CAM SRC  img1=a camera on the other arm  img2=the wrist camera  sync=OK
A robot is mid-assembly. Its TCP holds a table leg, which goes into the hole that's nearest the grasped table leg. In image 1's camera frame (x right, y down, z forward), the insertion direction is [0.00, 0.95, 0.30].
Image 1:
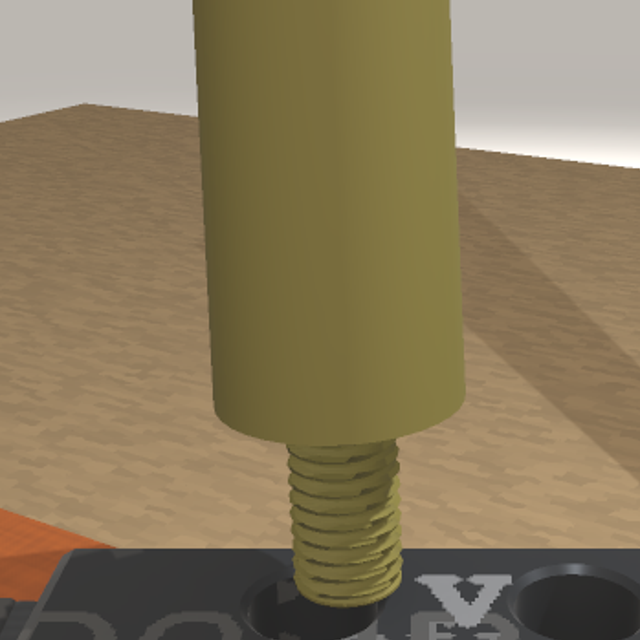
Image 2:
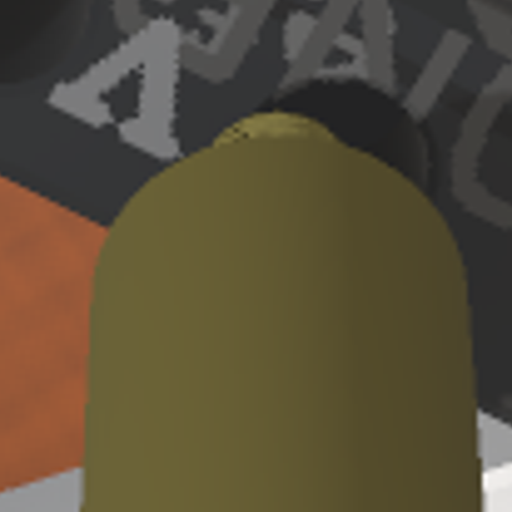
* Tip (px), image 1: [348, 581]
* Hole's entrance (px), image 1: [313, 601]
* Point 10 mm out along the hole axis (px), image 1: [310, 501]
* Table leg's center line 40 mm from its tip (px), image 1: [328, 144]
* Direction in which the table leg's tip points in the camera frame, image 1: [0.03, 0.96, 0.27]
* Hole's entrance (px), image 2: [336, 170]
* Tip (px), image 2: [277, 180]
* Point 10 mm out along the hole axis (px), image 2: [339, 231]
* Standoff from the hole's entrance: 0.0008 m
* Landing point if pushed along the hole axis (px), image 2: [277, 175]
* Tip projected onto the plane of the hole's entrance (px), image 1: [349, 589]
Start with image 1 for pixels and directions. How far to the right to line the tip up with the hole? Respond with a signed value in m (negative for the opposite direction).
-0.0033
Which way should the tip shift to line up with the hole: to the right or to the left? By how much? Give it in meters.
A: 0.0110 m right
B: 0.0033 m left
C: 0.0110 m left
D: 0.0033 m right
B
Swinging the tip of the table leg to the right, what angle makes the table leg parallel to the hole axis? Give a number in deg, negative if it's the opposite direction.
-1.3
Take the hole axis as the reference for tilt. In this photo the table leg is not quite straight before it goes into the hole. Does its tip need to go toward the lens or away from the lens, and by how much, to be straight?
Away from the lens, 2.0°
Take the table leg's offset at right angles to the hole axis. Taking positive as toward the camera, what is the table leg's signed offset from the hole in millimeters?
-1.8 mm
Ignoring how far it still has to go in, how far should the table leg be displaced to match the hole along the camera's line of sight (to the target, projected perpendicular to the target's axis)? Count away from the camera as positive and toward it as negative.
-1.8 mm
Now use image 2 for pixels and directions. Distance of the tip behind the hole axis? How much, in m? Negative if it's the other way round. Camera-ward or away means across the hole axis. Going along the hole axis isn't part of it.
0.0003
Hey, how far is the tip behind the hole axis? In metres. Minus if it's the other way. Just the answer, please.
0.0003
